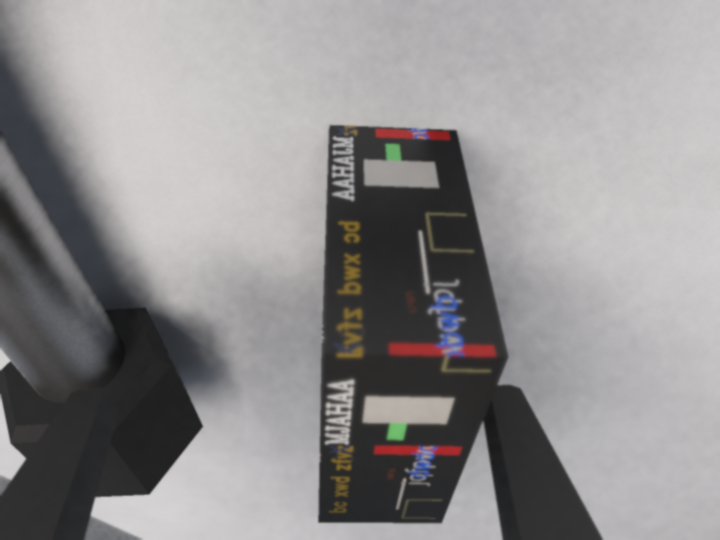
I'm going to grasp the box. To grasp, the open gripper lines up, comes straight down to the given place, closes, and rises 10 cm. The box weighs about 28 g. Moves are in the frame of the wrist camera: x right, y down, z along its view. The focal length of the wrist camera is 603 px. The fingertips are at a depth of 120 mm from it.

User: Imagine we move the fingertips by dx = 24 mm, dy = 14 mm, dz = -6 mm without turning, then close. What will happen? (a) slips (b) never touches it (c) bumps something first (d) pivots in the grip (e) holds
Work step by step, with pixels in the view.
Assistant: Open fingertips: [228, 479] and [620, 474]
Their height above the table: 64 mm
Way in: clear.
Between the pads: nothing. They close 3 mm short of it.
Answer: b

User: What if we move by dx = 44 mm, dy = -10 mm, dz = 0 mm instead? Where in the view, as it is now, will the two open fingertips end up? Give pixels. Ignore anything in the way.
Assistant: [335, 346] and [704, 342]

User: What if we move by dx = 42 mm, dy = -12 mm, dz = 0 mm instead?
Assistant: [325, 339] and [695, 336]
